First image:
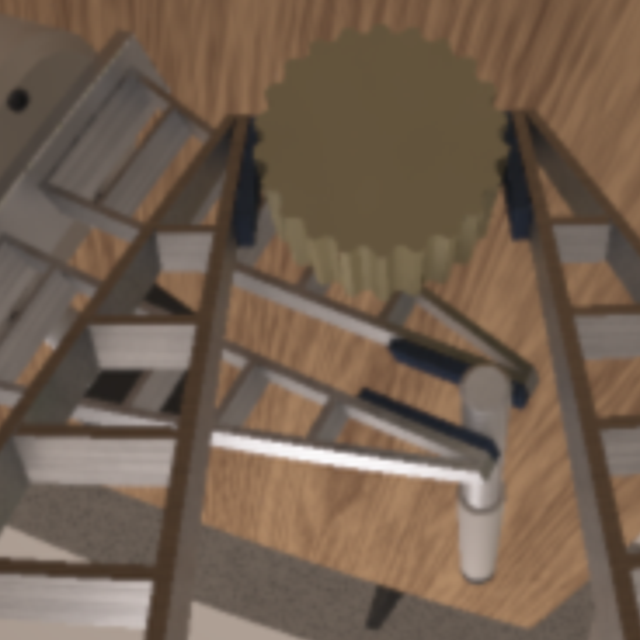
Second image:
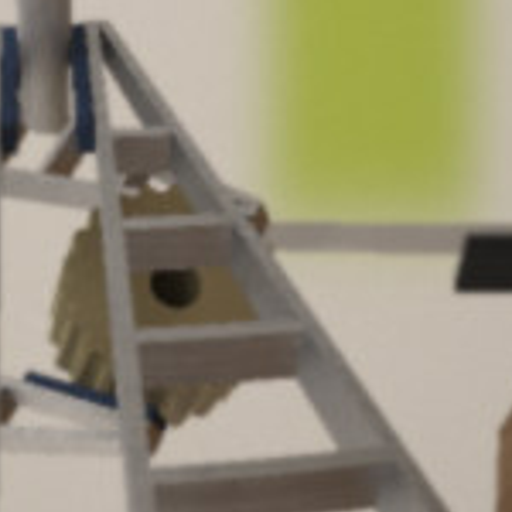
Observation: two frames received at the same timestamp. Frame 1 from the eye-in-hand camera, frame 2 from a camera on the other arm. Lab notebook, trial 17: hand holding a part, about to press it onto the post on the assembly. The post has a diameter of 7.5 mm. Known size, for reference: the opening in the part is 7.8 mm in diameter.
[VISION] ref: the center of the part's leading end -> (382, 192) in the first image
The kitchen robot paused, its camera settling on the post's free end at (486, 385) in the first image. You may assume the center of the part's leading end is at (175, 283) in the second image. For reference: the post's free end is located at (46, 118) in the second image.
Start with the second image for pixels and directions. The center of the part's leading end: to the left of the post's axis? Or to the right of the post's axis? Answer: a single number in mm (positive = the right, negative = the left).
20.8

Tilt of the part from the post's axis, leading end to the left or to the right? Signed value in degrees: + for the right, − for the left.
7

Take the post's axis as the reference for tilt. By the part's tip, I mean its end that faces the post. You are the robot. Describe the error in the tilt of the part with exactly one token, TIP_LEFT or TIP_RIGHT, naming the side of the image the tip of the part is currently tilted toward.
TIP_RIGHT

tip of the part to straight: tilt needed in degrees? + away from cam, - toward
+7°

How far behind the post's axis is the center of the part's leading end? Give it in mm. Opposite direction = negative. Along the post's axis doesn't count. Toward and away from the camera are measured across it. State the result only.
-24.2

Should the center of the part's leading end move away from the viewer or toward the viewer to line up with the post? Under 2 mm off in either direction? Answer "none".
Away
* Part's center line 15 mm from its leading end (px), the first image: (381, 154)
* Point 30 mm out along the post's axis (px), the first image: (489, 304)
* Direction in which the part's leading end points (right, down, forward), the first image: [-0.01, 0.38, 0.93]
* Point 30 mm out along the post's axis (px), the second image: (49, 224)
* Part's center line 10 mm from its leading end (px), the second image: (163, 308)
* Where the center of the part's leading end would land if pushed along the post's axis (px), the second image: (179, 259)
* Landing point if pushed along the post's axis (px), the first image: (385, 213)
